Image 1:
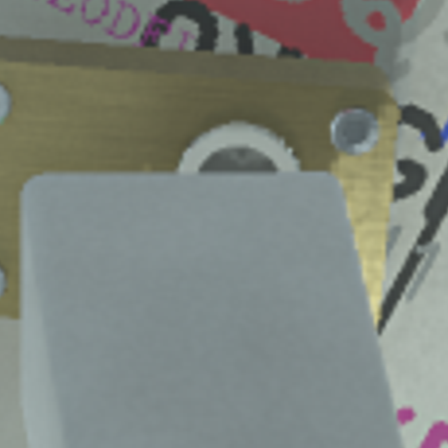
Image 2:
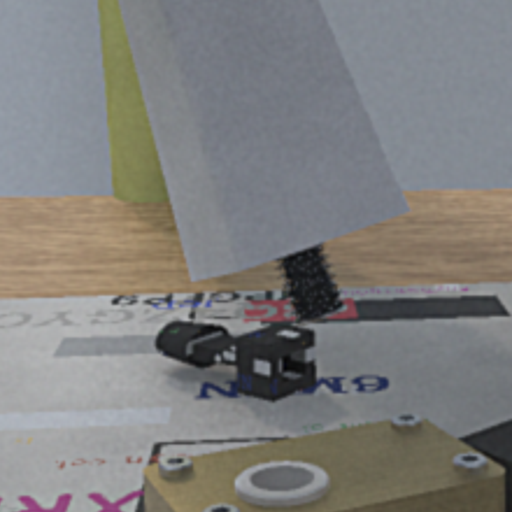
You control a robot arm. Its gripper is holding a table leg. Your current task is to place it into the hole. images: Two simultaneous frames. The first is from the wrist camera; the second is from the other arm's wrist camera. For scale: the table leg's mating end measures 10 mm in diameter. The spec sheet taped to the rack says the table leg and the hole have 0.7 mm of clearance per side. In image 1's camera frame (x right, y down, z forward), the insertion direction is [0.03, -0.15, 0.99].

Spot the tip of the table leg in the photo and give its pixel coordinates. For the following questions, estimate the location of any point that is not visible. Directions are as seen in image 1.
(162, 235)
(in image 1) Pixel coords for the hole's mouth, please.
(238, 188)
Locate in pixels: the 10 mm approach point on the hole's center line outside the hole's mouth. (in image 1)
(235, 211)
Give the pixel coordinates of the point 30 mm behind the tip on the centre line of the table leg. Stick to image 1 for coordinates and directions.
(198, 418)
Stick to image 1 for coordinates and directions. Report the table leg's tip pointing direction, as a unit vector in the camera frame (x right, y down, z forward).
[-0.16, -0.42, 0.90]
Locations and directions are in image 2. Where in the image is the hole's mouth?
(281, 478)
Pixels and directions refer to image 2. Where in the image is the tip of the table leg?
(321, 317)
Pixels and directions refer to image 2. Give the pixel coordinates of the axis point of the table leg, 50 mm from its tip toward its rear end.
(223, 32)
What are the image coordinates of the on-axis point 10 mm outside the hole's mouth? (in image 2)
(279, 424)
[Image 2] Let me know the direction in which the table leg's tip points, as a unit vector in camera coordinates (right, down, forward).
[0.32, 0.94, 0.11]
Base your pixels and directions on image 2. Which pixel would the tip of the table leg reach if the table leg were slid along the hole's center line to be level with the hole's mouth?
(325, 475)
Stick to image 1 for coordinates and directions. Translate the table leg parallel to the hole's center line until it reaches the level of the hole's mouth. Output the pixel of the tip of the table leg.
(182, 165)
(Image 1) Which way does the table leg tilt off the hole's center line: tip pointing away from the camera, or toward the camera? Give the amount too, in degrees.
Toward, 13.9°
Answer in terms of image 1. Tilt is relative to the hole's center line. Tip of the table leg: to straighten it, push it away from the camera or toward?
Away
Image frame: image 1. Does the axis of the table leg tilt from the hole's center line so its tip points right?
No
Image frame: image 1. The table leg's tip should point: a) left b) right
b
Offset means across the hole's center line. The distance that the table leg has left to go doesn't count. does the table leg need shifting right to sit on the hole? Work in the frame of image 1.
yes
